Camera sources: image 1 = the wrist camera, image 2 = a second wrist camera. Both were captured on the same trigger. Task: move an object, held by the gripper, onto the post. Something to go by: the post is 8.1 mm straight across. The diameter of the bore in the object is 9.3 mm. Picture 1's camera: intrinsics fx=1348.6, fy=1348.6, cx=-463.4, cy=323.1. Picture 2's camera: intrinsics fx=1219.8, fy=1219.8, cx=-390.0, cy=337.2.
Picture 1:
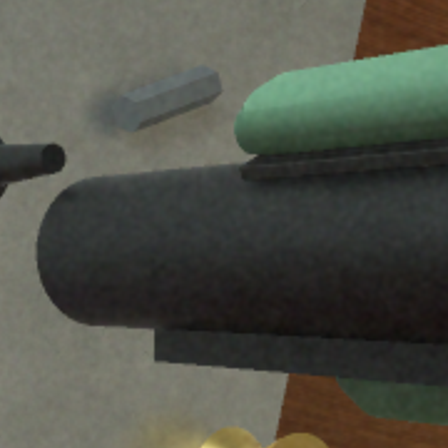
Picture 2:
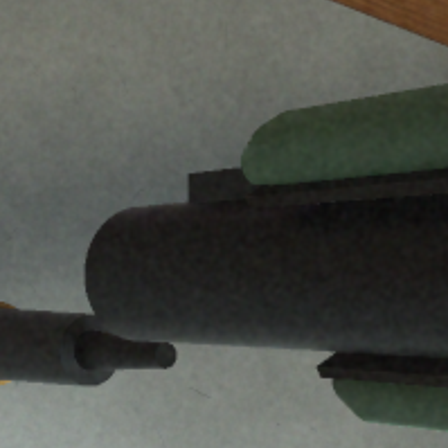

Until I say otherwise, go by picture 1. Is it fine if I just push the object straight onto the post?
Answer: No. Move the object 7.8 mm toward the top of the picture and 3.3 mm toward the viewer. Then push it straight on.
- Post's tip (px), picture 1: (53, 158)
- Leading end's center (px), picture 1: (96, 251)
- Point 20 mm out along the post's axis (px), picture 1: (251, 134)
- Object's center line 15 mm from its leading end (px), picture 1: (243, 248)
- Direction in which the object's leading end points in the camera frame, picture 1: [-0.29, -0.04, 0.95]
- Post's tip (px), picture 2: (166, 355)
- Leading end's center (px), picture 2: (138, 273)
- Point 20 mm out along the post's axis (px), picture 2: (356, 369)
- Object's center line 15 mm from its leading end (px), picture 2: (273, 271)
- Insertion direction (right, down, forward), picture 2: [-0.29, -0.04, 0.95]
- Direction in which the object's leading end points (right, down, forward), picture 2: [-0.29, -0.04, 0.95]
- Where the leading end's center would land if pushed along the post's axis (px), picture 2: (133, 273)
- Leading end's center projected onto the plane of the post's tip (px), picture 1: (91, 251)
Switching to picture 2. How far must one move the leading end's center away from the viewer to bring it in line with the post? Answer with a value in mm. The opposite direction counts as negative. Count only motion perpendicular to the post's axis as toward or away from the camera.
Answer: +4.0
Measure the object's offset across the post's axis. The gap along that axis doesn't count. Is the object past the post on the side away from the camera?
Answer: No
